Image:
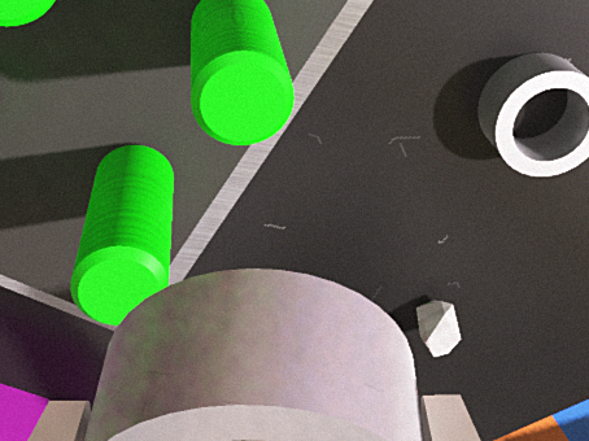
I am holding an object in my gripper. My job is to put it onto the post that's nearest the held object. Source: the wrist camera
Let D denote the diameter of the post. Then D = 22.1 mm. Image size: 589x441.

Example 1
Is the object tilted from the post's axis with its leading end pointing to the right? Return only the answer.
Yes

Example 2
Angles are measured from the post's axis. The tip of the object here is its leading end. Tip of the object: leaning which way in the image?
Right

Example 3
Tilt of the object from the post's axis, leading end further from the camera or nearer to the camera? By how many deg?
Nearer, 10°

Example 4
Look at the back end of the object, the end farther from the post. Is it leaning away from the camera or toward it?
Away
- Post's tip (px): [243, 103]

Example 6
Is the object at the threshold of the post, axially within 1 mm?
No
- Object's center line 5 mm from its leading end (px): [258, 410]
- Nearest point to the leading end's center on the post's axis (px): [279, 340]
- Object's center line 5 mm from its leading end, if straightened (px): [263, 404]
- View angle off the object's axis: 55°
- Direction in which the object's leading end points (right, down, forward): [0.01, -0.53, 0.85]
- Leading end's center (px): [260, 373]

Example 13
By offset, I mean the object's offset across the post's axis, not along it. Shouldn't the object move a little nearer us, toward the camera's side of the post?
Yes

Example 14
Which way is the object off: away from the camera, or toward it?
away
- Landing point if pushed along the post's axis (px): [232, 124]
